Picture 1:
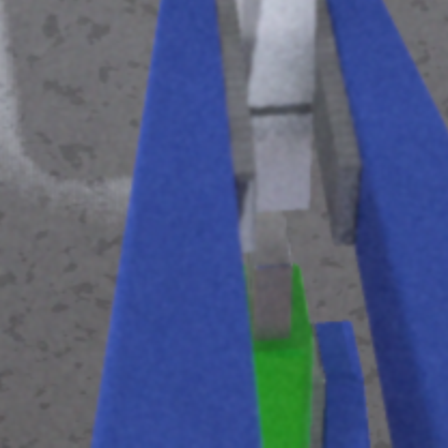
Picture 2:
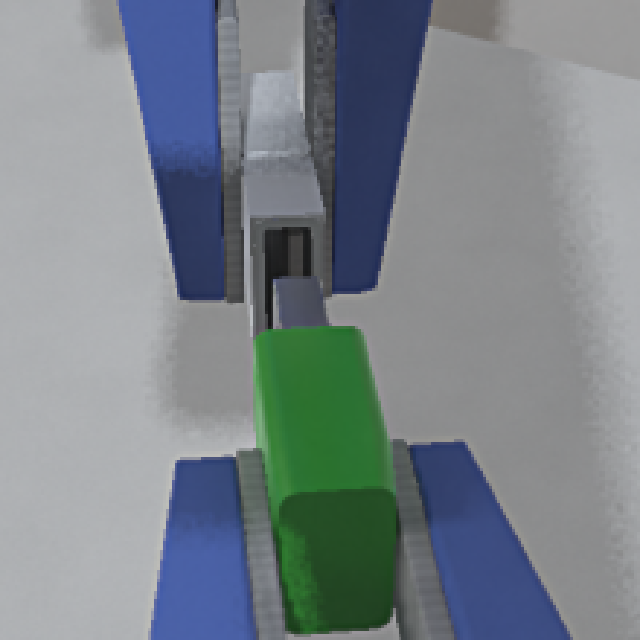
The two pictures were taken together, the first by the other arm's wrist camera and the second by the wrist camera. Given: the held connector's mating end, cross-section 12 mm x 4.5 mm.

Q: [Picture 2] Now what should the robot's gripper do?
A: It's lined up and straight, so guide it straight in.

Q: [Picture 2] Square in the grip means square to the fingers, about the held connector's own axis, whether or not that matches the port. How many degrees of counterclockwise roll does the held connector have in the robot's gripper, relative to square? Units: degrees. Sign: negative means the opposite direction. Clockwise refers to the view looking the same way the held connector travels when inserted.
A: 0
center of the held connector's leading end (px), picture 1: [268, 231]
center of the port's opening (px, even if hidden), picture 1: [269, 168]
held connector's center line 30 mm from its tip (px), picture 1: [266, 406]
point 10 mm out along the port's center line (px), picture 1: [268, 233]
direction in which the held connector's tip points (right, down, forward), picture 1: [0.02, -0.89, -0.46]
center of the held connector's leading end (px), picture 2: [297, 330]
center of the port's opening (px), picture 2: [288, 281]
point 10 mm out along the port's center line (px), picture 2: [297, 333]
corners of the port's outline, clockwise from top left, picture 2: [263, 228], [311, 226], [312, 332], [265, 334]
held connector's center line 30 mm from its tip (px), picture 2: [330, 522]
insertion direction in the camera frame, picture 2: [-0.13, -0.57, 0.81]
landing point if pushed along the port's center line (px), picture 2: [288, 281]
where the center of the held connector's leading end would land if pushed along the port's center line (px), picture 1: [269, 168]
